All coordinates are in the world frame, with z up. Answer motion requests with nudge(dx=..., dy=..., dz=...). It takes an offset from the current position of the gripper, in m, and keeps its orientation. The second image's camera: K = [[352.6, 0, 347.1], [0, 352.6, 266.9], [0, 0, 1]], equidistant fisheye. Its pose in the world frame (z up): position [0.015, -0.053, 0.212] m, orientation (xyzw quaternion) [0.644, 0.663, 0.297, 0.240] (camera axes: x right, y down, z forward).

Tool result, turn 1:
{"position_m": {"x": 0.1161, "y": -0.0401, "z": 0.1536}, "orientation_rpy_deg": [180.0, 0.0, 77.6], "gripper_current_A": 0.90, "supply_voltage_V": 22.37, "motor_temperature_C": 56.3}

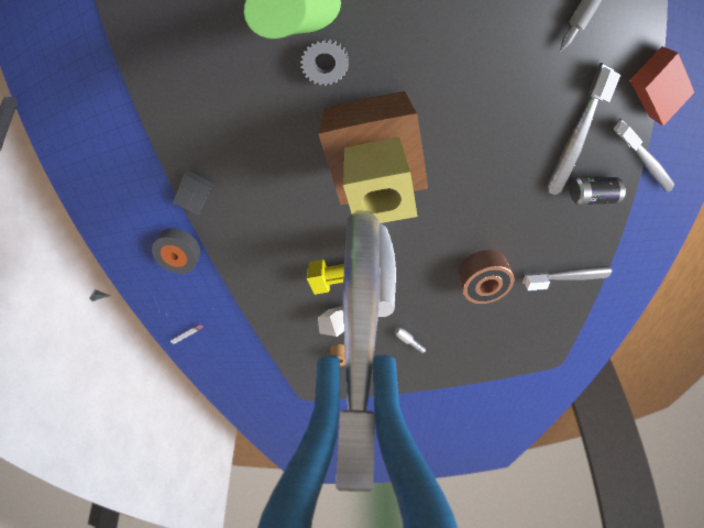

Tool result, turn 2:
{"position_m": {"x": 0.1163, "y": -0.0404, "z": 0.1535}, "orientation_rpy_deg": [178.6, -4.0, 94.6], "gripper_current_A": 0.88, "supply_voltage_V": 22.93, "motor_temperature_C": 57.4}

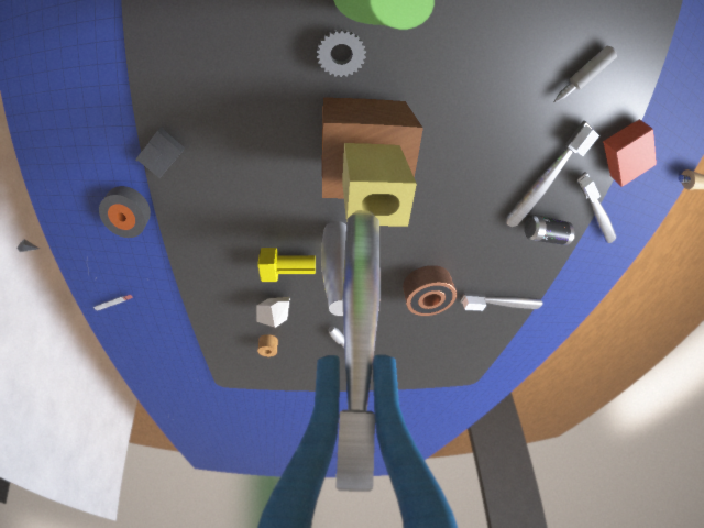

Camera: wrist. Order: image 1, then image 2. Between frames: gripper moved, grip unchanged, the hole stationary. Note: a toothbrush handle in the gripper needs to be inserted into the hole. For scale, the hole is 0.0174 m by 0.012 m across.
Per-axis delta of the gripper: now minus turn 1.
{"x": 0.0002, "y": -0.0003, "z": -0.0001}
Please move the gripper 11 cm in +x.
nudge(dx=0.1100, dy=0.0000, dz=0.0000)
